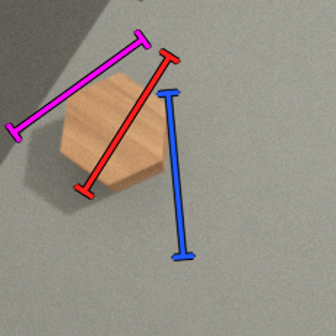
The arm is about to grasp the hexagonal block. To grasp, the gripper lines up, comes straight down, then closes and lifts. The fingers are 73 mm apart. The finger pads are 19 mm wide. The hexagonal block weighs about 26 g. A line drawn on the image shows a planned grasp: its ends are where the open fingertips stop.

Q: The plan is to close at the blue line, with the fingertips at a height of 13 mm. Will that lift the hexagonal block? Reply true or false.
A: false
